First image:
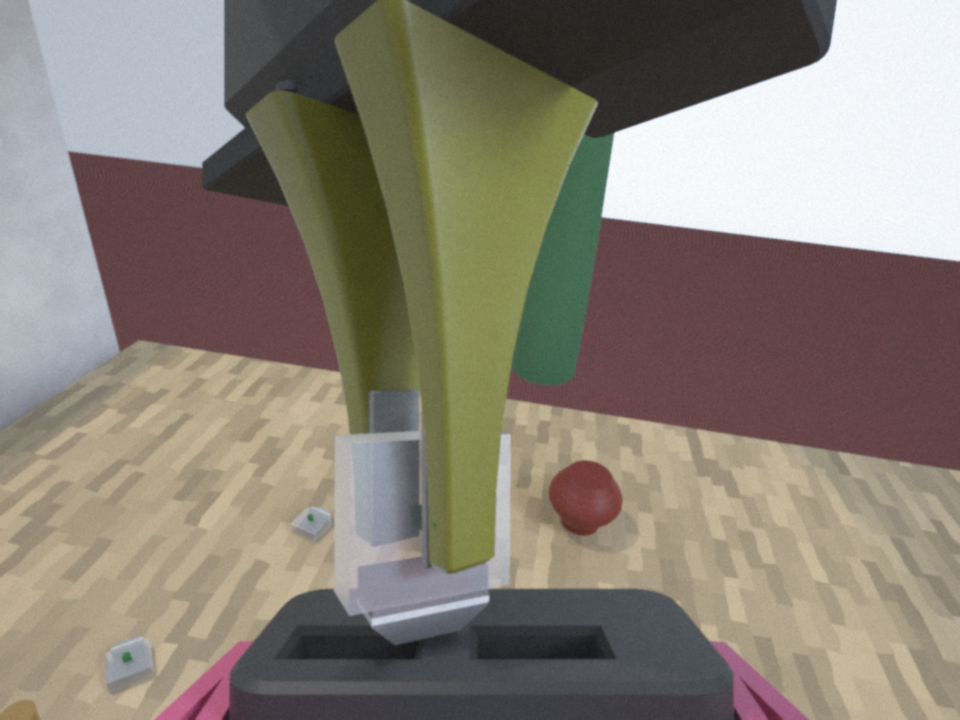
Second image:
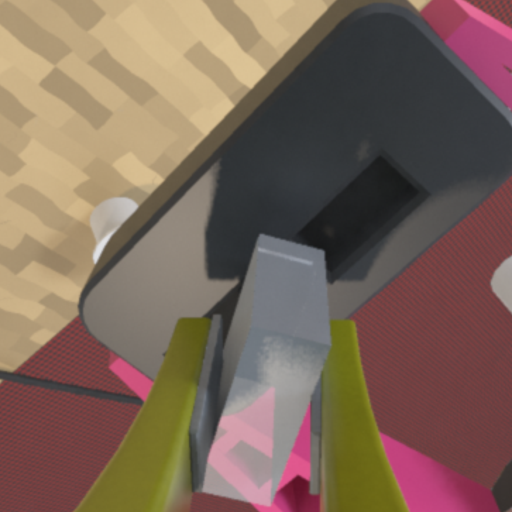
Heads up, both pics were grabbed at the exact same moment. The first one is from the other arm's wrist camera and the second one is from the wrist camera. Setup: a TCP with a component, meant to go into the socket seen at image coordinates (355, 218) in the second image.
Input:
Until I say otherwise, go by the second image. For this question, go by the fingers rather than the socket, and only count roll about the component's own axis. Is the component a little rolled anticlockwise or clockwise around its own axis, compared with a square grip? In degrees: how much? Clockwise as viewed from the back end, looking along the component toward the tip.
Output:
clockwise, 16°
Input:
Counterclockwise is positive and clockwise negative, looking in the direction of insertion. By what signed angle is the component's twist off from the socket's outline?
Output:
+27°
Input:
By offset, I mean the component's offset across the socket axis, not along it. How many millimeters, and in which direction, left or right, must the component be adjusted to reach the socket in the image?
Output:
11.8 mm, right
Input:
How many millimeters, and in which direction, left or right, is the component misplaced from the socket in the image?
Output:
11.8 mm, left
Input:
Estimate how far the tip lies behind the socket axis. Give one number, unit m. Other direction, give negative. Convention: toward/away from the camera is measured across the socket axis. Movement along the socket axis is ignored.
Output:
0.0105
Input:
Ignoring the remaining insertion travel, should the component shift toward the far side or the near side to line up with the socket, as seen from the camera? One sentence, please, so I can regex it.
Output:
It should shift toward the near side.
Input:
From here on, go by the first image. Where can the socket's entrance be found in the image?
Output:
(539, 641)
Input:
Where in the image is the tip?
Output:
(423, 630)
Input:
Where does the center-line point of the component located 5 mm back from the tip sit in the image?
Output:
(423, 594)
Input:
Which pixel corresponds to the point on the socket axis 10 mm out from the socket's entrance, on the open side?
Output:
(539, 566)
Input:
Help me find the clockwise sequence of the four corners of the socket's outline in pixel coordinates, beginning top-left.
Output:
(477, 628), (595, 628), (607, 655), (477, 655)
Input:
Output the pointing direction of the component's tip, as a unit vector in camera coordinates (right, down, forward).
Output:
[-0.01, 1.00, 0.00]
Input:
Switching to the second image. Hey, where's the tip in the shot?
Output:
(268, 293)
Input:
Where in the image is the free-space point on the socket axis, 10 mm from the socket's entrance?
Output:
(360, 253)
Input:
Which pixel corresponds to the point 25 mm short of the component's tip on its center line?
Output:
(261, 410)
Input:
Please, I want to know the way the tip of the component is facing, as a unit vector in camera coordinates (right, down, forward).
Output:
[-0.02, -0.41, 0.91]
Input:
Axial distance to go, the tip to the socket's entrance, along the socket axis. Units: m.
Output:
0.0010 m
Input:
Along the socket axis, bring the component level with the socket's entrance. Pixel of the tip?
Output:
(268, 289)
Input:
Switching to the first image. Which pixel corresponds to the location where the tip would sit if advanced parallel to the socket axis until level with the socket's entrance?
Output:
(423, 638)
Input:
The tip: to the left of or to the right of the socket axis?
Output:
left
